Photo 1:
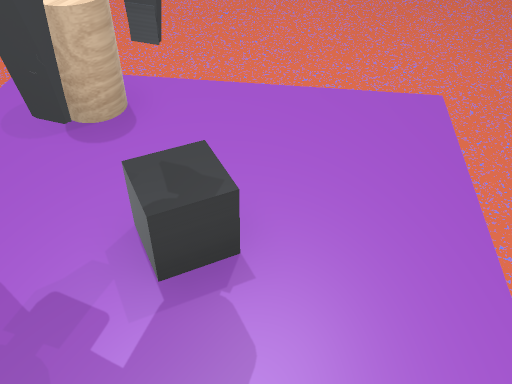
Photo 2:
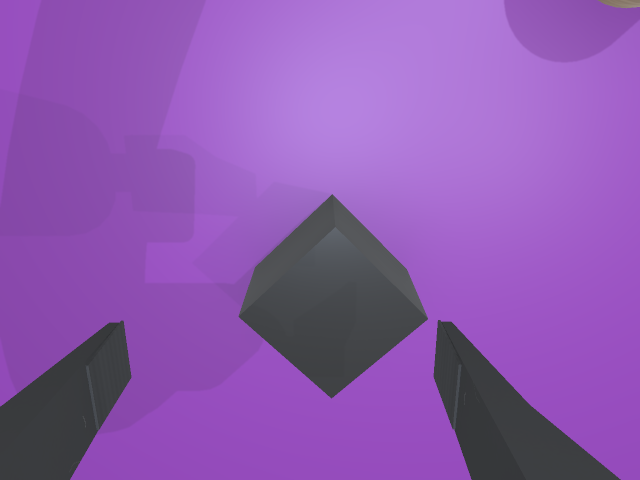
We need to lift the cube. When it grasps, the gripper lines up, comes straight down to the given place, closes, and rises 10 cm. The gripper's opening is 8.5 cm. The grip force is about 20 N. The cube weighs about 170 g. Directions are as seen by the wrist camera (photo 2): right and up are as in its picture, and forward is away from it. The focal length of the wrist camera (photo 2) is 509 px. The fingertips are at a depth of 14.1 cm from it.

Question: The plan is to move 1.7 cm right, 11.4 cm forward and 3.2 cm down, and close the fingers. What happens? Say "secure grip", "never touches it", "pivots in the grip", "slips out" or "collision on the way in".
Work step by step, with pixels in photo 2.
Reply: Open fingertips: [248, 364] and [418, 364]
Their height above the table: 2.9 cm
Way in: clear.
The fingers overlap it by 2.8 cm from their tips.
They meet a corner or a slope.
That's too steep for friction to hold.
Answer: slips out

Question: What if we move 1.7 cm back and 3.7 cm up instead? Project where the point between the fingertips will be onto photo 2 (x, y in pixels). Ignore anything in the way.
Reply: [276, 213]

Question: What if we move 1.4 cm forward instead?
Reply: [285, 339]
